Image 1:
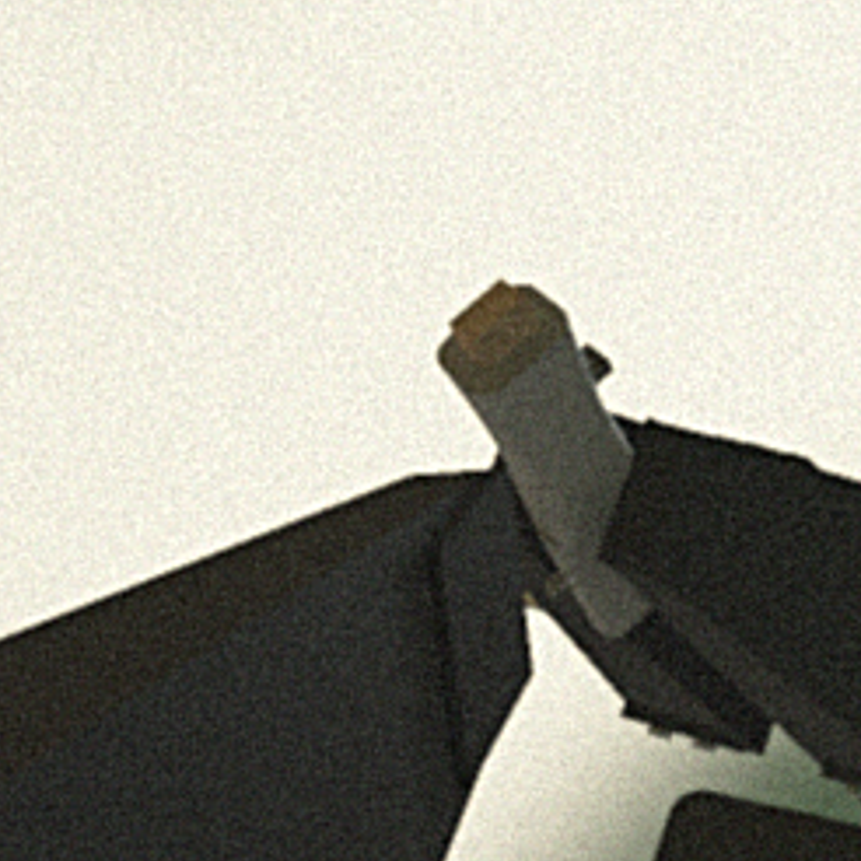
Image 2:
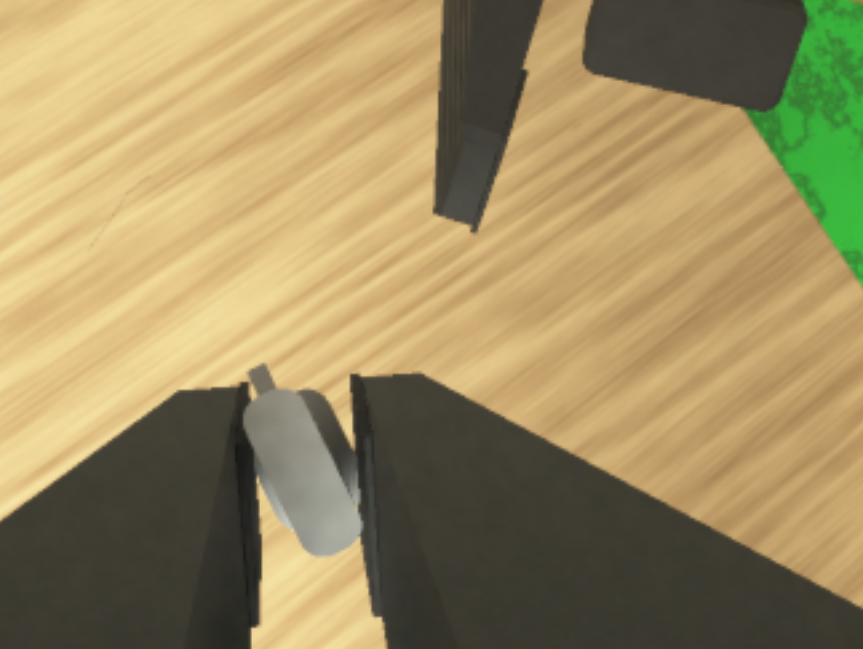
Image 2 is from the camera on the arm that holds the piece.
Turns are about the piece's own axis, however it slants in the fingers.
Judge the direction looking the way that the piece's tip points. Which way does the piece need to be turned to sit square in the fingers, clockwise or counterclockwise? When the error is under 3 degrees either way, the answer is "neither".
Clockwise
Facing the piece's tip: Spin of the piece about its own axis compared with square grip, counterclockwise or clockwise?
Clockwise
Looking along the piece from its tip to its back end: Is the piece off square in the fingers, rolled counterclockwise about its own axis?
No
